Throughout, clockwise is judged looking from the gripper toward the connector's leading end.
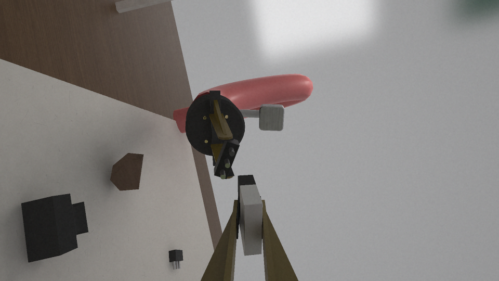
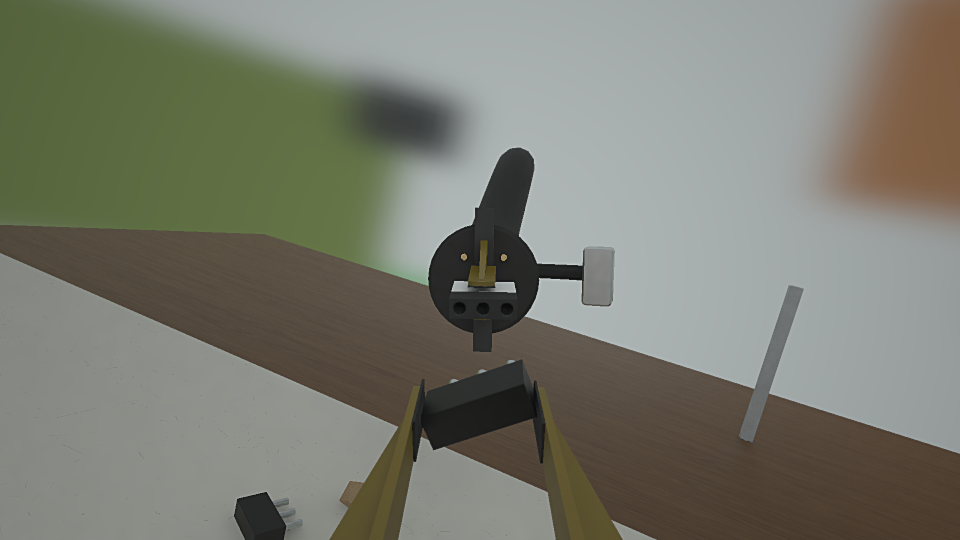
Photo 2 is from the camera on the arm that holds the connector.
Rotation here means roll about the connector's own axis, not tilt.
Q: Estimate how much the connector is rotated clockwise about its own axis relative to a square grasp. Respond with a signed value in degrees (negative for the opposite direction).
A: -21.9

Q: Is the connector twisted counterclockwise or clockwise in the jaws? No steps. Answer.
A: counterclockwise
